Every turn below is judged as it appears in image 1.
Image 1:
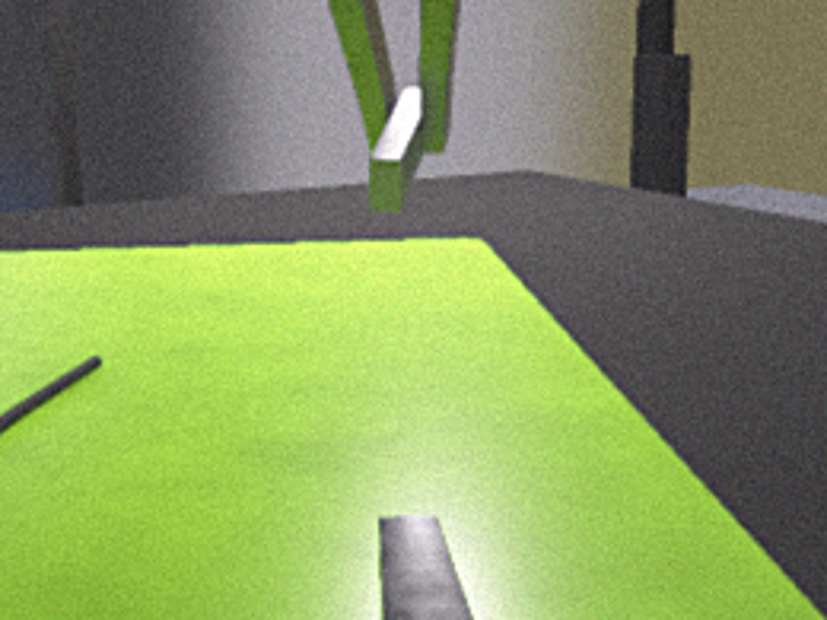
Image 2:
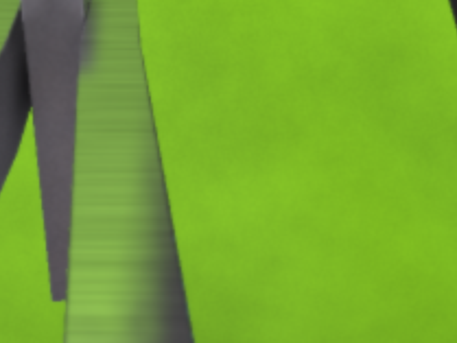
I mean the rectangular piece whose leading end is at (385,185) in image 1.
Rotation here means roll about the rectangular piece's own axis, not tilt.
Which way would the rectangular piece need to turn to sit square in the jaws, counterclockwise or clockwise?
counterclockwise

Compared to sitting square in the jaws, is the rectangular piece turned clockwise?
yes
